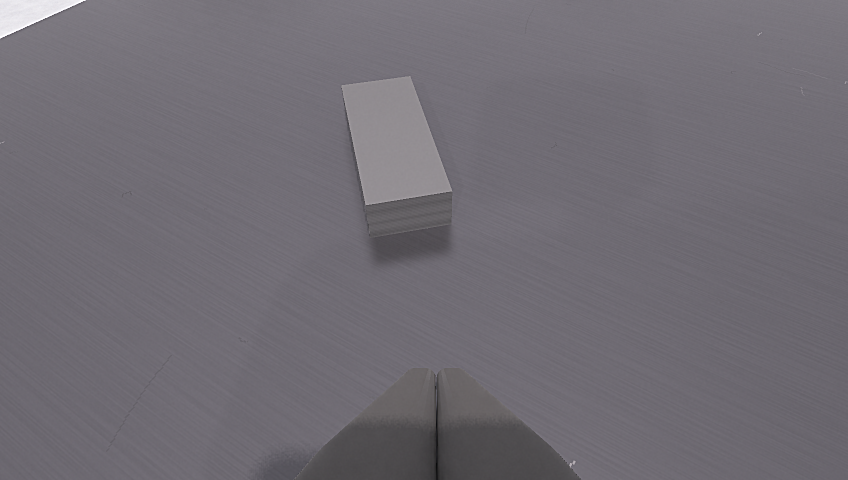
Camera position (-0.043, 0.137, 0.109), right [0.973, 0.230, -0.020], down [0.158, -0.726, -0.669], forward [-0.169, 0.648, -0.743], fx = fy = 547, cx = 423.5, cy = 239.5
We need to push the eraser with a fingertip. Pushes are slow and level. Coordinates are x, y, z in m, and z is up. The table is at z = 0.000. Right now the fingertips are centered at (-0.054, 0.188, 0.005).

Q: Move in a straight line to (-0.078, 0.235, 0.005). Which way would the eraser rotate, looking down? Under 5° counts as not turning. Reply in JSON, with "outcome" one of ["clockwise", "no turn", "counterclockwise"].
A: {"outcome": "no turn"}

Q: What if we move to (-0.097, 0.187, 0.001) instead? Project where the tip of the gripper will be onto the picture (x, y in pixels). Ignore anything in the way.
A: (246, 361)
